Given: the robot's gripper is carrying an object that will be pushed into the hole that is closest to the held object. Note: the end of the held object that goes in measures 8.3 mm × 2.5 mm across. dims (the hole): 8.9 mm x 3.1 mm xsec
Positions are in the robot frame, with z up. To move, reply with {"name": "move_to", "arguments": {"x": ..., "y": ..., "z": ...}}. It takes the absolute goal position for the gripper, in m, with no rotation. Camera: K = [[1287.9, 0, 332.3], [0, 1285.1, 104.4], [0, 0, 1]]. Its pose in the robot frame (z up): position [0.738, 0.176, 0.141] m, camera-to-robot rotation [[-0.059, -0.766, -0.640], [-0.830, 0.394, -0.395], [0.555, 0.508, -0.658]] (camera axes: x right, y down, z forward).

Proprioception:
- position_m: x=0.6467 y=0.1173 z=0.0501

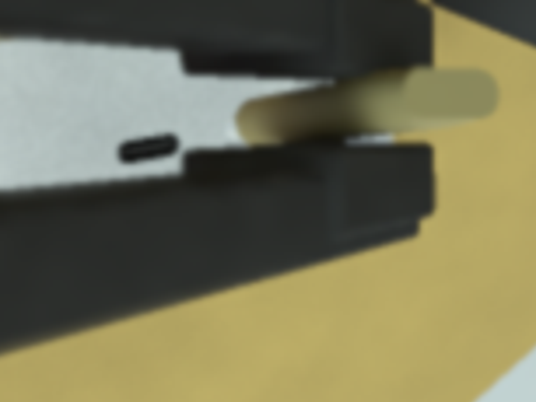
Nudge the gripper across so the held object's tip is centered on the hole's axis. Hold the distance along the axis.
{"name": "move_to", "arguments": {"x": 0.6468, "y": 0.1248, "z": 0.0513}}
